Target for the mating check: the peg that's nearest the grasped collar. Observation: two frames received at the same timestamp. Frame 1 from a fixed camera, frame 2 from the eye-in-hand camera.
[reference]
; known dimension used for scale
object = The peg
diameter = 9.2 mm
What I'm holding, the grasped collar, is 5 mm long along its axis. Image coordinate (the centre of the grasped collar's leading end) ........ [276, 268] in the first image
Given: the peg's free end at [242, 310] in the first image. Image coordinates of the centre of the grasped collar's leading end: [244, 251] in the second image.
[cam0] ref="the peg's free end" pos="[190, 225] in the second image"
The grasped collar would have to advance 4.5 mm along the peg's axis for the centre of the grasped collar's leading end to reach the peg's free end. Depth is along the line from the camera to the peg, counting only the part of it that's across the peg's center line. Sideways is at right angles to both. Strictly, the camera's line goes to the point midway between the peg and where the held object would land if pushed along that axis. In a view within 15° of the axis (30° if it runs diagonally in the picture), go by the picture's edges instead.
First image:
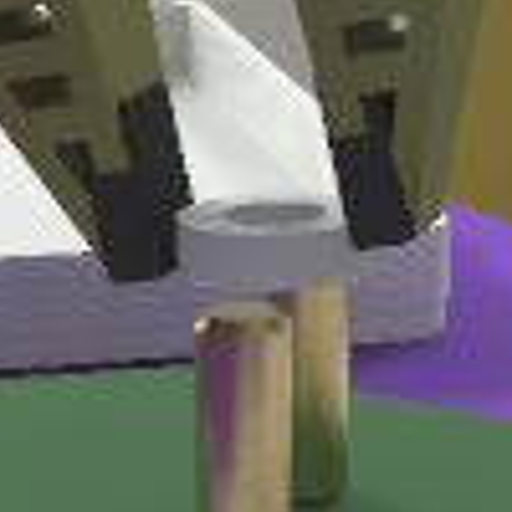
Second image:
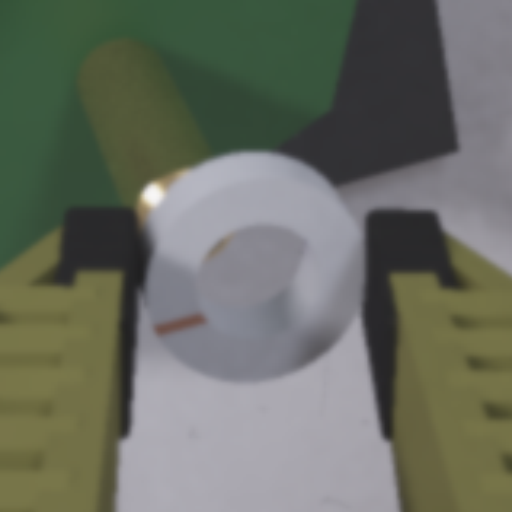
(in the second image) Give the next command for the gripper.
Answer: Swing the grasped collar's rear end 2 degrees away from the viewer, pivoting on its leading end. Shift the grasped collar 3.1 mm to the left and 1.8 mm toward the viewer. Then guide it straight on.
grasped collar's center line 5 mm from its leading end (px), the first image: [275, 215]
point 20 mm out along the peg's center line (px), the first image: [240, 101]
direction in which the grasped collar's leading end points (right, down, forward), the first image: [0.02, 0.97, 0.26]
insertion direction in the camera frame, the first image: [0.00, 0.96, 0.29]
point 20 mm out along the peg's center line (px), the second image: [249, 353]
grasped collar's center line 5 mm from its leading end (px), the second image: [257, 280]
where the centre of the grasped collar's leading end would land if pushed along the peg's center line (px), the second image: [230, 226]
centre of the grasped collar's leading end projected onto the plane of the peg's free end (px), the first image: [276, 315]

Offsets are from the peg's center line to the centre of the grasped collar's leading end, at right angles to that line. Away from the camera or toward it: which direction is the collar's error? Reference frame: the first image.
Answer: Toward the camera.

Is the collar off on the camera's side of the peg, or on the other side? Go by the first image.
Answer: the camera's side
